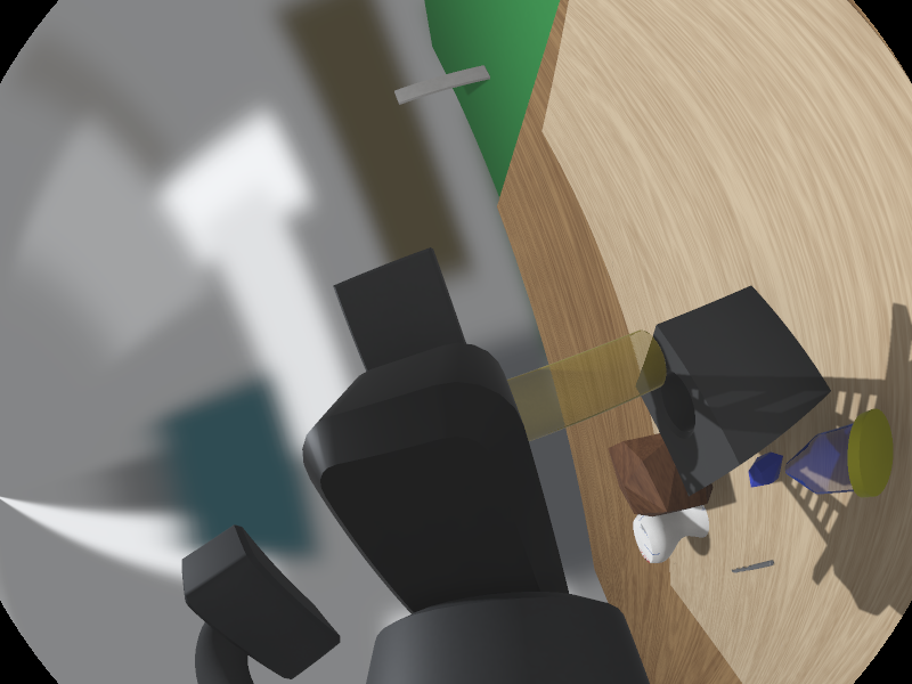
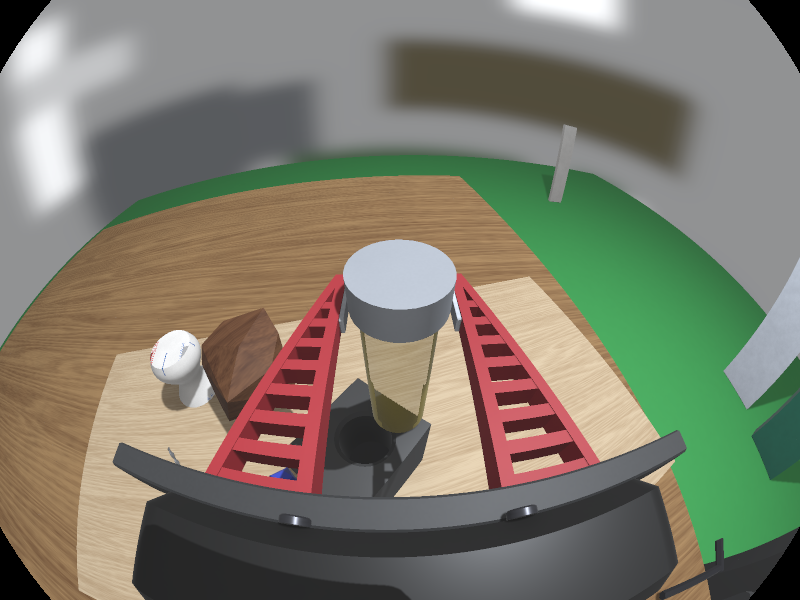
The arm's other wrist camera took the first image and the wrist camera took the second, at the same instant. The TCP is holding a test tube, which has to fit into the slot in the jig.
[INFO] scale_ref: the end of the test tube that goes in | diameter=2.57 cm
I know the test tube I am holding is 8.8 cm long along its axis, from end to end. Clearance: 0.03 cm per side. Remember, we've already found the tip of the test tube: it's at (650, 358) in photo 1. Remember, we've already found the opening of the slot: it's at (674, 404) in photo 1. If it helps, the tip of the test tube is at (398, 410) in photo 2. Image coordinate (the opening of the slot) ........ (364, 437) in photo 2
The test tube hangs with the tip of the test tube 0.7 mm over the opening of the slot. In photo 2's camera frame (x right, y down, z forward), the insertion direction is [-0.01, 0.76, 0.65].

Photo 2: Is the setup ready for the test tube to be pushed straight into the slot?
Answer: No. Tilt the test tube's rear end 2.6° away from the viewer, pivoting on its tip. Move the test tube 17.8 mm to the left and 13.2 mm toward the viewer. Then guide it straight in.
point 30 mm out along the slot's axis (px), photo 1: (611, 432)
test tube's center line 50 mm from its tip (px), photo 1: (544, 401)
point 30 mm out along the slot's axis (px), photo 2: (357, 410)
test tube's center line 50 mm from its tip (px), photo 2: (398, 353)
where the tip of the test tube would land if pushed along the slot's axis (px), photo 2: (398, 410)
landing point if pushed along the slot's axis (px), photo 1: (651, 357)
